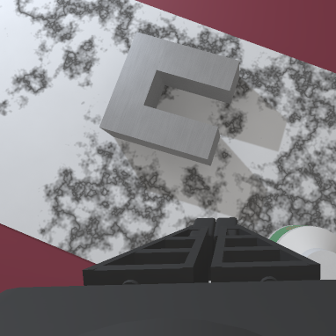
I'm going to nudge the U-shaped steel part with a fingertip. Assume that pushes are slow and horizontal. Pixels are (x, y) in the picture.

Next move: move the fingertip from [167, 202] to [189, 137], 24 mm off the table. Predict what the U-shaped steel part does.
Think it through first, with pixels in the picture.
In the picture, it goes mostly up.
The center of mass is at [169, 98].
The push's line passes right of the center of mass.
Pushing up, right of the center of mass, turns it counterclockwise.
Answer: It slides, and turns counterclockwise by about 15° (seen from above).
